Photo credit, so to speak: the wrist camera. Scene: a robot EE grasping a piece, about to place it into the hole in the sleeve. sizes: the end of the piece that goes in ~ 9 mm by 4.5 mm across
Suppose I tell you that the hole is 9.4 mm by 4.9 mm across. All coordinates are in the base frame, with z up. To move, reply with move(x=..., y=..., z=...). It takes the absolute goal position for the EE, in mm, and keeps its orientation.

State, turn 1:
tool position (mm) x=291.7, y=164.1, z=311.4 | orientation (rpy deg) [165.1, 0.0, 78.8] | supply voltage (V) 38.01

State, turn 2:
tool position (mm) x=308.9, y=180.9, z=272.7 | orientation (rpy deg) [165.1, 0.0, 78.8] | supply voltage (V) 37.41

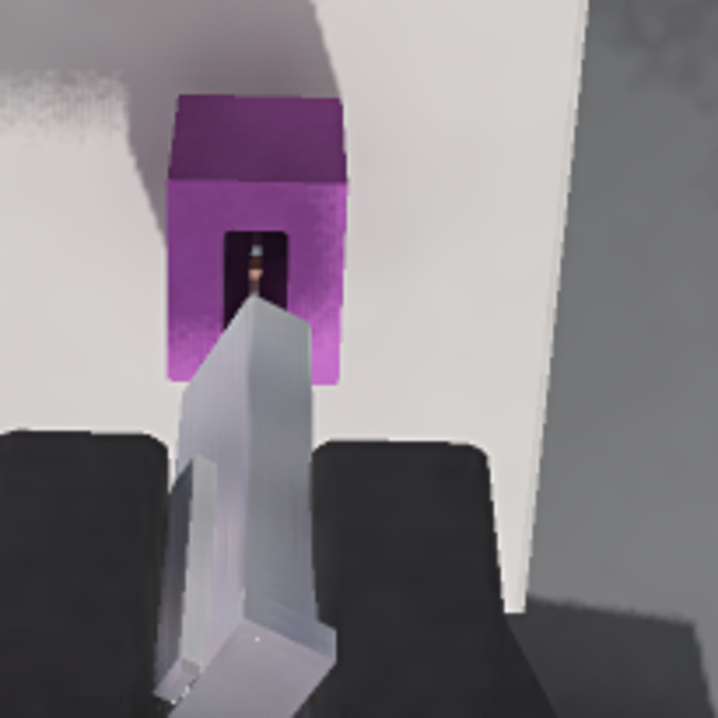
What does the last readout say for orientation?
[165.1, 0.0, 78.8]
